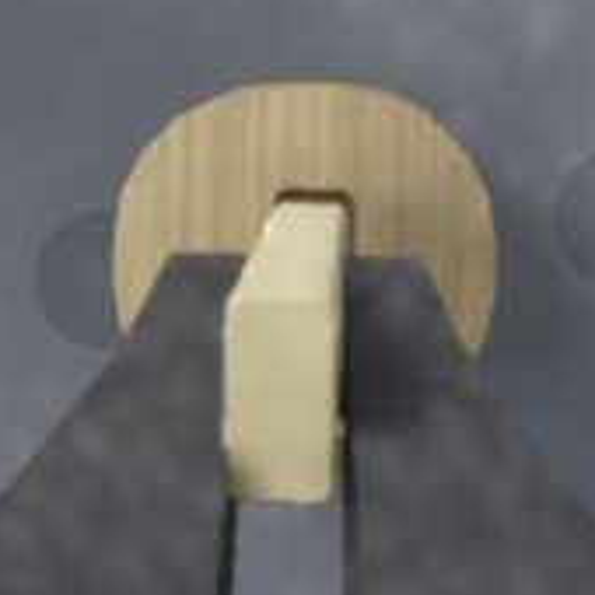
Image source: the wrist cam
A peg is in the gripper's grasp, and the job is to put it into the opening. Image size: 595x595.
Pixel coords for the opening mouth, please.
[312, 259]
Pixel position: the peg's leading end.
[309, 271]
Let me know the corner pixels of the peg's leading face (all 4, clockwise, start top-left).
[274, 202], [346, 204], [344, 339], [272, 337]
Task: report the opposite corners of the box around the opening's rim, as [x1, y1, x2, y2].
[269, 187, 355, 331]
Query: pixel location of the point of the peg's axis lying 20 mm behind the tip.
[295, 333]
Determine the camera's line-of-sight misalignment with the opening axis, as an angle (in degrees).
8°
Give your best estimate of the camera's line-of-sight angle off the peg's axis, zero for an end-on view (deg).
9°
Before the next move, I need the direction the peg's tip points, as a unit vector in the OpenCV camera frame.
[0.06, -0.02, 1.00]
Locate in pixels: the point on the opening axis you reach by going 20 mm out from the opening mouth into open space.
[300, 313]
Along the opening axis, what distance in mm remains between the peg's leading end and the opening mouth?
Hard to tell when looking along the axis: probably 3 to 15 mm. A side view would settle it.
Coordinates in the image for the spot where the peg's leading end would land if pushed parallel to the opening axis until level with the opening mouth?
[312, 255]
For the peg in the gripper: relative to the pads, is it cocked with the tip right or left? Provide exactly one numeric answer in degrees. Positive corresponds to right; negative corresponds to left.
2
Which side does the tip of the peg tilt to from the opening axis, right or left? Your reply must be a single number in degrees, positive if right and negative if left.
0
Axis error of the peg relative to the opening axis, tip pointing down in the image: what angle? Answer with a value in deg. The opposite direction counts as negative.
0
